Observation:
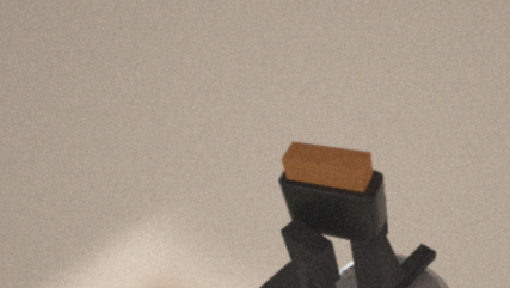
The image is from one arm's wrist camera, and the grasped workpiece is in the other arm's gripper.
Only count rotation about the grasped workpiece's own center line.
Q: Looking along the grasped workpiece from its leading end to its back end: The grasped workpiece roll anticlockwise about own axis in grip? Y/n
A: Yes
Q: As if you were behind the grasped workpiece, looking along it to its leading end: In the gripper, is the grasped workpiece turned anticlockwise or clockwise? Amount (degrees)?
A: Clockwise, 23 deg
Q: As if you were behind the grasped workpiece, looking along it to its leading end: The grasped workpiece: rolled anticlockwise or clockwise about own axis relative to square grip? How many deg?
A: Clockwise, 23 deg
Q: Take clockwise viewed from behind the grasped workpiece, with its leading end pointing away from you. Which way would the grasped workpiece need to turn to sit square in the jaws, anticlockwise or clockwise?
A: Anticlockwise
